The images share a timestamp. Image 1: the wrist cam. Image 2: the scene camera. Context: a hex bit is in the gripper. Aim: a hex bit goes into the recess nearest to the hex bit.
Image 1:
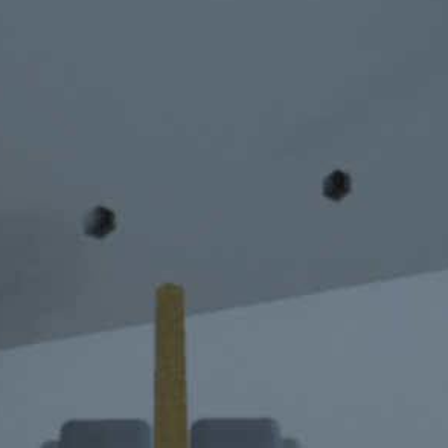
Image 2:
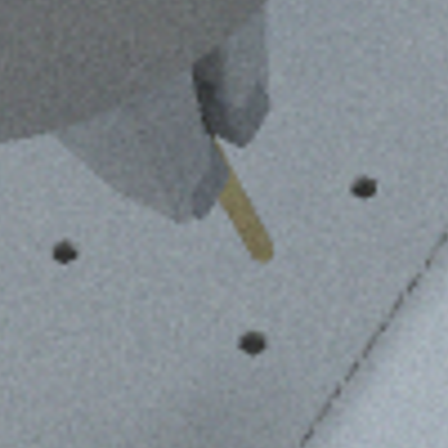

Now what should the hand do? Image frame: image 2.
Swing the hex bit's tail end 10° right and 16° farther from the camera, pivoting on its tip. Move the hex bit 0.0019 m left and 0.0010 m closer to the camera. Then guide it straight in.
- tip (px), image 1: (169, 295)
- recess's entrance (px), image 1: (99, 223)
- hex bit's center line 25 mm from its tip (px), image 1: (170, 440)
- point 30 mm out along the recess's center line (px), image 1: (195, 347)
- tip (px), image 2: (263, 252)
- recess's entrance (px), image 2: (253, 342)
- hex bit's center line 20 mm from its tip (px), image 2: (230, 192)
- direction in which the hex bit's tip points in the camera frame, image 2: [0.22, 0.20, 0.95]
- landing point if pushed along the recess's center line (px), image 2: (268, 334)
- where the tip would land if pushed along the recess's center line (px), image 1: (117, 229)
